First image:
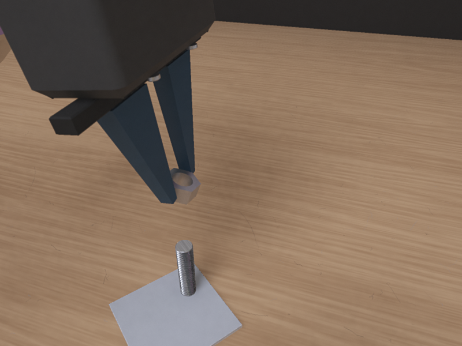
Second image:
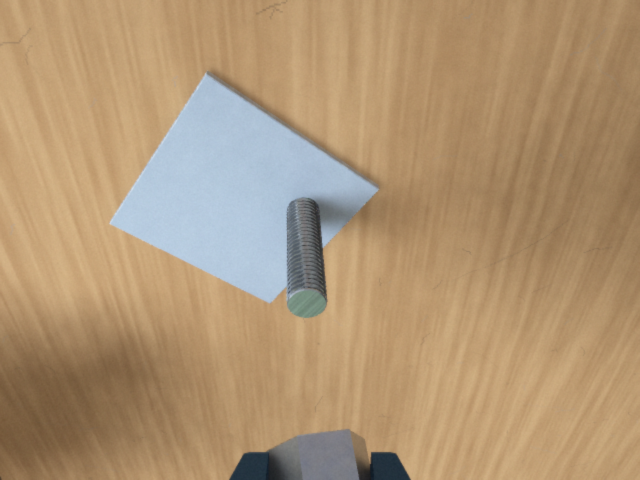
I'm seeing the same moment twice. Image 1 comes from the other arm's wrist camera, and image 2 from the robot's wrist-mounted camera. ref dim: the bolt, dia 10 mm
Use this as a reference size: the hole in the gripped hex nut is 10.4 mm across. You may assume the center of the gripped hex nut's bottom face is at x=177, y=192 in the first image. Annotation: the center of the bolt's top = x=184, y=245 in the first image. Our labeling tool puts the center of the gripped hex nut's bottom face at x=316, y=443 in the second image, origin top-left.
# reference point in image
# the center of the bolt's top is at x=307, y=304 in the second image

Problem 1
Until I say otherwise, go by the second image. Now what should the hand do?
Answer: Swing the gripped hex nut's back end 6.2° to the left and 18.8° toward the viewer, pivoting on its leading end. Shift the gripped hex nut 0.0006 m to the left and 0.0007 m away from the viewer. Then push it straight on.
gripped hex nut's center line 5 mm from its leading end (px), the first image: x=180, y=184
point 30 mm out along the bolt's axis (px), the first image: x=179, y=204
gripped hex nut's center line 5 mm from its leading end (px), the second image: x=320, y=472
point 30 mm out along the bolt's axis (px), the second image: x=311, y=413
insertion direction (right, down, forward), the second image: [-0.05, -0.61, 0.79]
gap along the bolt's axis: 0.0369 m
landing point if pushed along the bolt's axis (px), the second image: x=309, y=302
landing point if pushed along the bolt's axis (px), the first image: x=183, y=244
